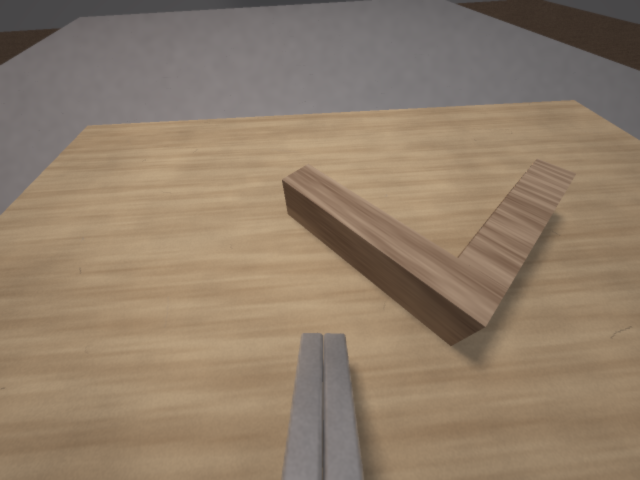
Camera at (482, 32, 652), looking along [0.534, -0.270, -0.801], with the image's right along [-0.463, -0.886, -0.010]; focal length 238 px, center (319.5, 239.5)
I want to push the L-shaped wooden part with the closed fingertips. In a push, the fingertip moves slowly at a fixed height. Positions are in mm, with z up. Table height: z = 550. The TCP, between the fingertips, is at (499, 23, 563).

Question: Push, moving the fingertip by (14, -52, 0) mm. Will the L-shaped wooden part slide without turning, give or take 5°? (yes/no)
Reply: yes

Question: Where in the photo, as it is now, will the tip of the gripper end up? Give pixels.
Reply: (414, 259)

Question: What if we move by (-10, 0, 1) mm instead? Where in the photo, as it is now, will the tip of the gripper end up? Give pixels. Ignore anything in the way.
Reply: (336, 377)

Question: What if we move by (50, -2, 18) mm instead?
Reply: (270, 218)

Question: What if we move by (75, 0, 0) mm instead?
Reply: (254, 210)

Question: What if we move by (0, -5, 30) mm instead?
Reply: (339, 312)

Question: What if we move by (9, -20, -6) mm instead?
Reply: (357, 307)
